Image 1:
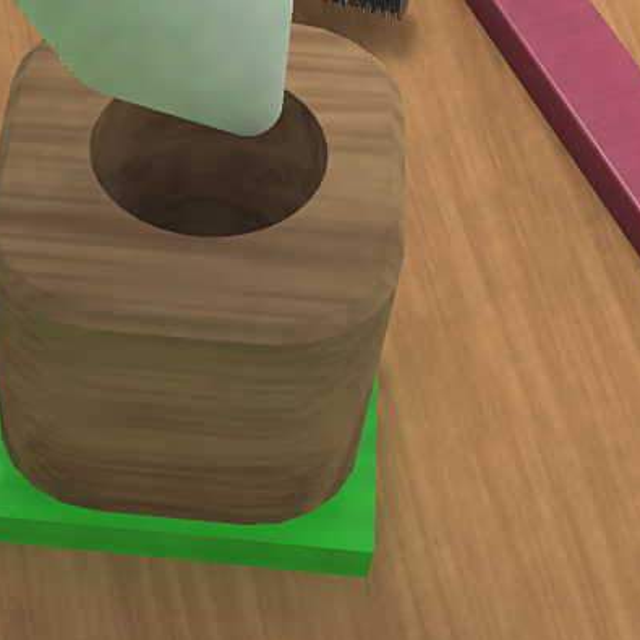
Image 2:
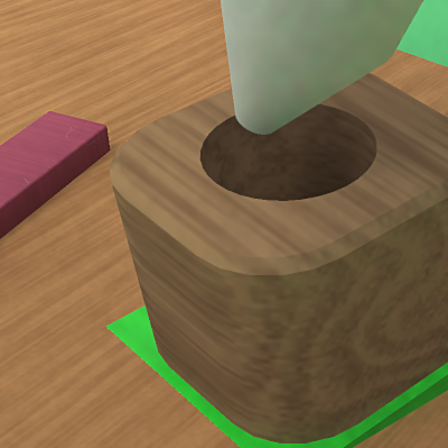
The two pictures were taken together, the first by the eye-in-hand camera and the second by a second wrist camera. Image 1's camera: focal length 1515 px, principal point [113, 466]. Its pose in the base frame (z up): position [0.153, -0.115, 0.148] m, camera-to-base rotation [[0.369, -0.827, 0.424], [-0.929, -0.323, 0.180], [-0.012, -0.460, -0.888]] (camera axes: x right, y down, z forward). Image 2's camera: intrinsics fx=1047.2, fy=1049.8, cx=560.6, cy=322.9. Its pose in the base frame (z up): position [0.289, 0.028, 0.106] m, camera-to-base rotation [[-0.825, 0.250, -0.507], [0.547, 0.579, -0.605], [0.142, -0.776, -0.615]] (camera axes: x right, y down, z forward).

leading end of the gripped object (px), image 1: [254, 110]
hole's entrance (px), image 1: [208, 148]
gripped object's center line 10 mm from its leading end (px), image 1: [215, 49]
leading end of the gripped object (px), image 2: [256, 118]
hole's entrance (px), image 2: [289, 148]
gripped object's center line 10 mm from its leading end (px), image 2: [282, 62]
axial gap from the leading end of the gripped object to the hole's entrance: 3.5 mm
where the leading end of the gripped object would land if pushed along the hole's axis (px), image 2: [259, 141]
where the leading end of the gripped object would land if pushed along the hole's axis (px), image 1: [251, 138]

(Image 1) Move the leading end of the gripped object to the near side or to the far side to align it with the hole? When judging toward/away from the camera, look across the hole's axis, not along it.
near side

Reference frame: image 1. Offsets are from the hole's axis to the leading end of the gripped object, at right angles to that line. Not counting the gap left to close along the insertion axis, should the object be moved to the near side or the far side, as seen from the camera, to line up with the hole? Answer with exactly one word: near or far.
near

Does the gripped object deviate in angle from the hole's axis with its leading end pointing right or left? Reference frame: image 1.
right

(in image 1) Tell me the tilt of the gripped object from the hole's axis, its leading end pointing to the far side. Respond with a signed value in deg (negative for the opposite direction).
15

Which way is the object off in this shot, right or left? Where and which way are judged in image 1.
It's off to the right.

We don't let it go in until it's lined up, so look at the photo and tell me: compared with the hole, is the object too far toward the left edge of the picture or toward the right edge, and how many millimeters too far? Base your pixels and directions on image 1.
Toward the right edge, 4.0 mm

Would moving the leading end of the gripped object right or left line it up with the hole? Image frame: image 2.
right
